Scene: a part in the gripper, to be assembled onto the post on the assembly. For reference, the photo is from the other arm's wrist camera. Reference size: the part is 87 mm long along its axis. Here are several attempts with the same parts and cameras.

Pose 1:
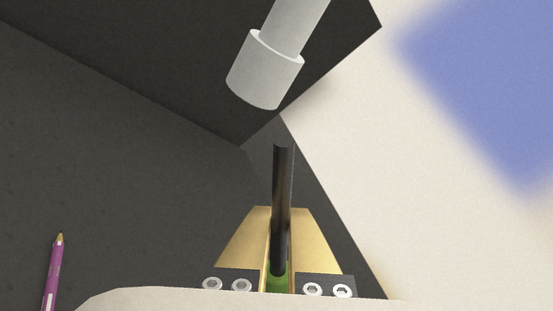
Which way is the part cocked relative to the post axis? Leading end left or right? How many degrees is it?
27 degrees left

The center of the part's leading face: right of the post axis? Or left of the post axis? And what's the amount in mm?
10.4 mm left

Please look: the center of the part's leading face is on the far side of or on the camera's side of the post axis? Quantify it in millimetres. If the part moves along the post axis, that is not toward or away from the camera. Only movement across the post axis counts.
2.0 mm to the far side

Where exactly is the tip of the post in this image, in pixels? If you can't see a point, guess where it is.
(284, 141)

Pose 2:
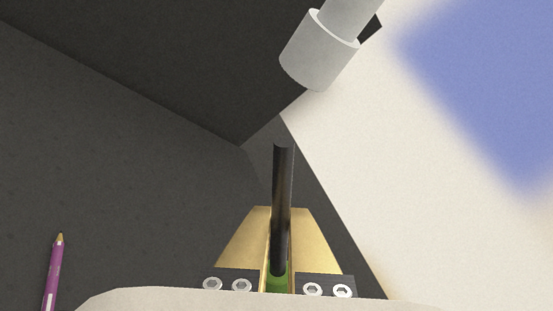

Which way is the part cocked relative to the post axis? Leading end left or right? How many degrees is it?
29 degrees left

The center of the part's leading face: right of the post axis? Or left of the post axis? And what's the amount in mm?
4.6 mm right

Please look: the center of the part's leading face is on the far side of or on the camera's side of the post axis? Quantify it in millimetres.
5.5 mm to the far side

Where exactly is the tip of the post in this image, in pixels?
(284, 141)

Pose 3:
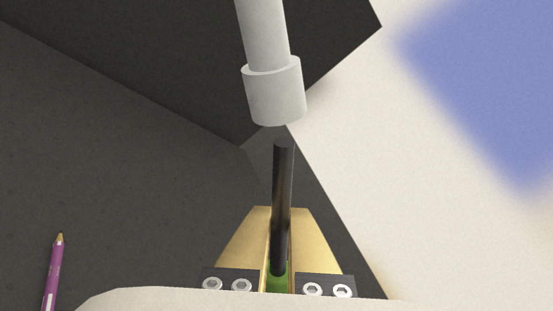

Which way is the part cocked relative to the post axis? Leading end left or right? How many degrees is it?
12 degrees right

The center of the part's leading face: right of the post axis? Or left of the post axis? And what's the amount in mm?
1.9 mm left

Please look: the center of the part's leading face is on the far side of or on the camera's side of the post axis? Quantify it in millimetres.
2.6 mm to the far side

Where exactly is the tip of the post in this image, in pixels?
(284, 141)

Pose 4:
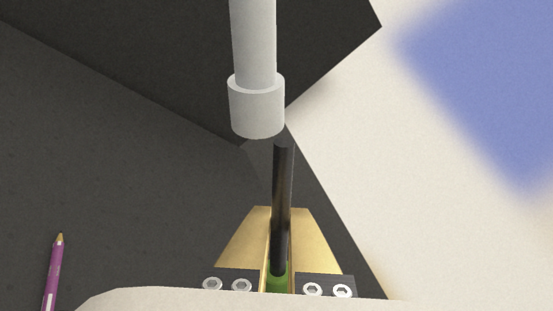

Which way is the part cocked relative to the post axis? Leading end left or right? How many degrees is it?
2 degrees right

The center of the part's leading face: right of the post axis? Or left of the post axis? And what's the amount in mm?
8.8 mm left

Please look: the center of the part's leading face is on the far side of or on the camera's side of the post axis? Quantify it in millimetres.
6.7 mm to the far side

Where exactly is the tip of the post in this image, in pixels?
(284, 141)

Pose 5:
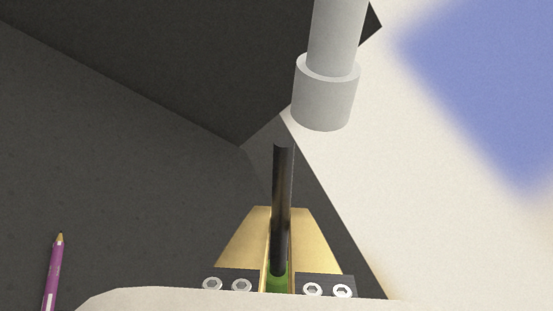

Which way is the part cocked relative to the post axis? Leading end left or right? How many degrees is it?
4 degrees left

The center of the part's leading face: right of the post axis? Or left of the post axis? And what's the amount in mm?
10.2 mm right

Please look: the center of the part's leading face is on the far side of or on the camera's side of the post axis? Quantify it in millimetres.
2.1 mm to the camera's side

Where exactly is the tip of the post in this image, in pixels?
(284, 141)

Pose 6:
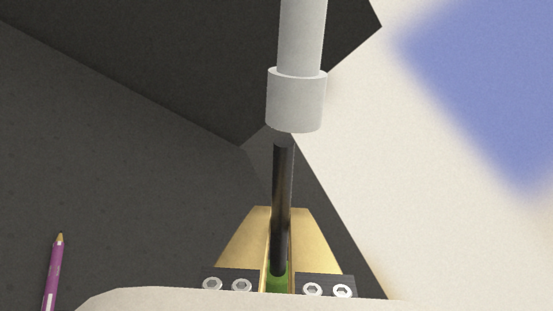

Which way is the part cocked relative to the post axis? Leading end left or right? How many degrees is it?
1 degree left

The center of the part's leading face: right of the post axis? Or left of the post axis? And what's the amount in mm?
2.5 mm right

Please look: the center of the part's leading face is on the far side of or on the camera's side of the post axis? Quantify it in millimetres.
0.4 mm to the far side

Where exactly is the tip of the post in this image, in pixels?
(284, 141)

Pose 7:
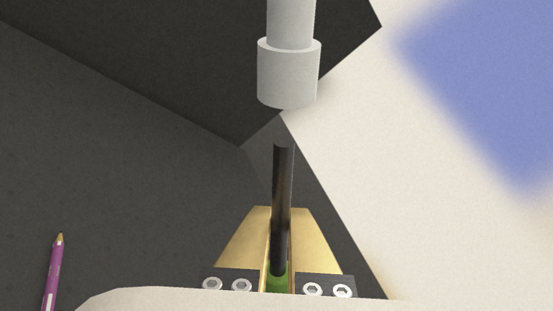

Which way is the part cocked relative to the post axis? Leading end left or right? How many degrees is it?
0 degrees

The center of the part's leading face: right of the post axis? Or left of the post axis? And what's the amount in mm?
0.0 mm

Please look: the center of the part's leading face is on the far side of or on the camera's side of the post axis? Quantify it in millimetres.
0.0 mm

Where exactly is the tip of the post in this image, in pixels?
(284, 141)

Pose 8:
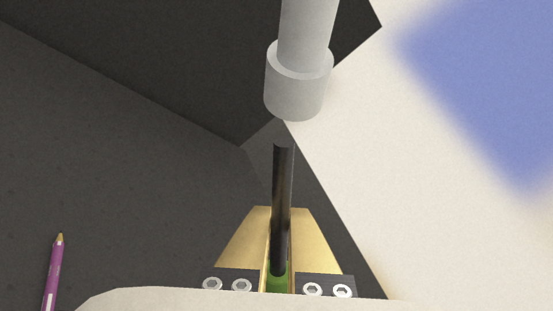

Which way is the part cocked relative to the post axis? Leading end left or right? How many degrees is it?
4 degrees left

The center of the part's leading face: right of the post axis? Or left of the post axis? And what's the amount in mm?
2.0 mm right

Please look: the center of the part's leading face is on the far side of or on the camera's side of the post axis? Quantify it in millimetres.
1.4 mm to the camera's side

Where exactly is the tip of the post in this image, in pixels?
(284, 141)
